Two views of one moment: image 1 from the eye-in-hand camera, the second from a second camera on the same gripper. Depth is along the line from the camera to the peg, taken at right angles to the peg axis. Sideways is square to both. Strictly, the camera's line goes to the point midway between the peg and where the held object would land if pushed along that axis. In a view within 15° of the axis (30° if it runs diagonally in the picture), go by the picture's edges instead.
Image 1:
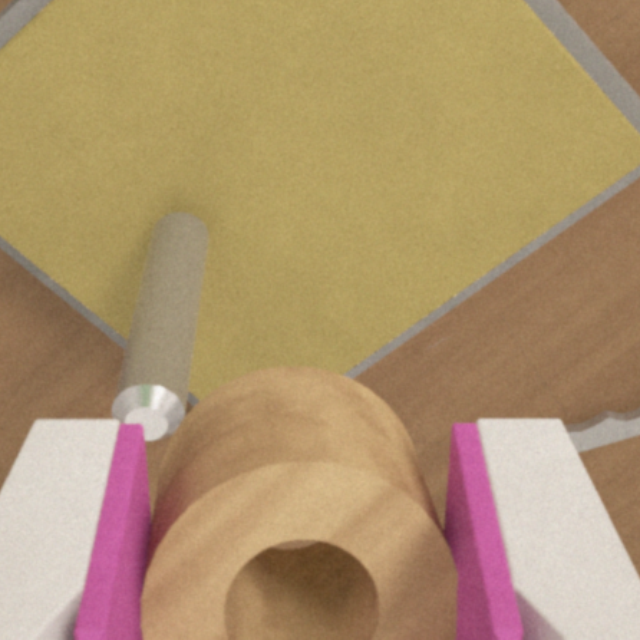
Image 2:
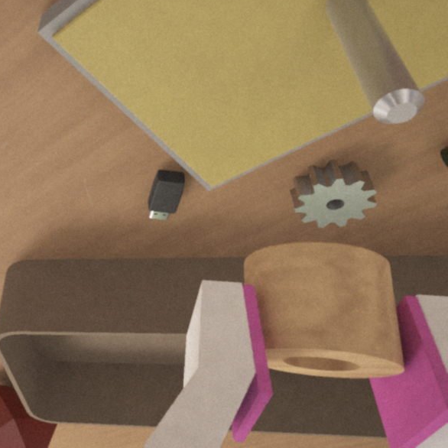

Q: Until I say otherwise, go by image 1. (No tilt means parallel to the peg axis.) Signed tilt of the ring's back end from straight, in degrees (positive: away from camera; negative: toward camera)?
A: -17°

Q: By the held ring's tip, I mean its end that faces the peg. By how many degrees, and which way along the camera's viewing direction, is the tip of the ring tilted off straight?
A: 17° away from the camera

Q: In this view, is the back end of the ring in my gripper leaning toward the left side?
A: No

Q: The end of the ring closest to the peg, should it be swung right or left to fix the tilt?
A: It should be swung right.

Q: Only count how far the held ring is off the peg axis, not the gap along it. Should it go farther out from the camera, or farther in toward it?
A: Farther out from the camera, 19.0 mm.

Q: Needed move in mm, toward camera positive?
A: -19.0 mm

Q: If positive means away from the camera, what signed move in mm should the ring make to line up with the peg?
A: +19.0 mm

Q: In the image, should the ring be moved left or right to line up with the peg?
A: Left
